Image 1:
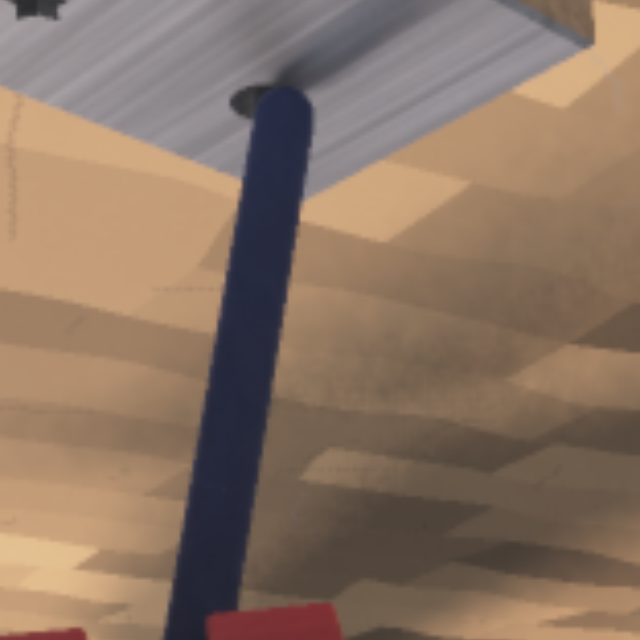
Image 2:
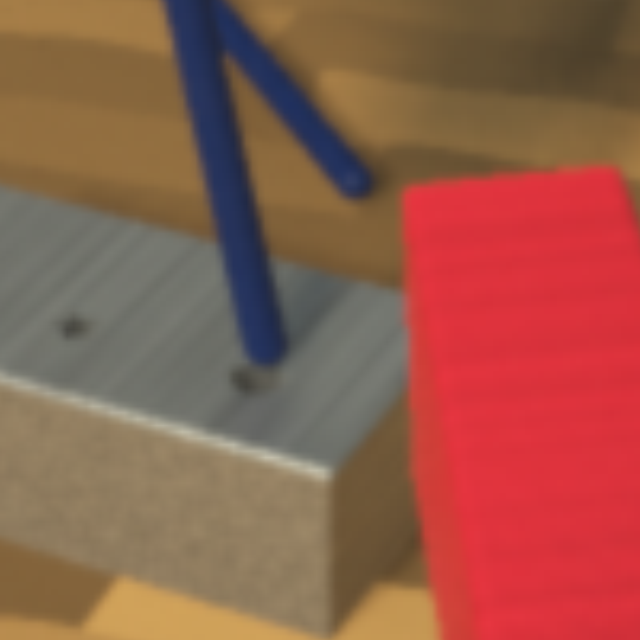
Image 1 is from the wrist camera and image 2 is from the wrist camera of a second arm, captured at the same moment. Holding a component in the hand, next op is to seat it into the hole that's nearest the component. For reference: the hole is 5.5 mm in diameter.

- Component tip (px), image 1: [288, 93]
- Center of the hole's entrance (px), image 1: [265, 102]
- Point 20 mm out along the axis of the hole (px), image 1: [272, 348]
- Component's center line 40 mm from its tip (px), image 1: [206, 584]
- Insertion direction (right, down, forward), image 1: [-0.03, -0.97, 0.25]
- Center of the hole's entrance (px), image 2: [257, 378]
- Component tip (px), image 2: [269, 363]
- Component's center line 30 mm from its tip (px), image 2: [208, 95]
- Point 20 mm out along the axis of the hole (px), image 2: [255, 205]
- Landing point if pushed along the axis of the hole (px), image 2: [269, 365]
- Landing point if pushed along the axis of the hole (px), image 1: [288, 90]

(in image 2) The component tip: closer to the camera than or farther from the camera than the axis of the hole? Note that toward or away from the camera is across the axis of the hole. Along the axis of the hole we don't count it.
Farther

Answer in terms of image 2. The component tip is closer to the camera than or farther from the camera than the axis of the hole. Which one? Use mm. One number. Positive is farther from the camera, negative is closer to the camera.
2.1

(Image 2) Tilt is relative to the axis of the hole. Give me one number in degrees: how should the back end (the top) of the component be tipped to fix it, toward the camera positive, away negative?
+4.4°

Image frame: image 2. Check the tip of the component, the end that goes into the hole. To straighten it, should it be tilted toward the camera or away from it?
Away from it

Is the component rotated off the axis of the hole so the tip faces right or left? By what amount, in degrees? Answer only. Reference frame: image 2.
Right, 10.8 degrees

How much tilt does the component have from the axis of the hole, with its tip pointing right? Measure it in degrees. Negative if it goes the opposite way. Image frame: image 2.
10.8
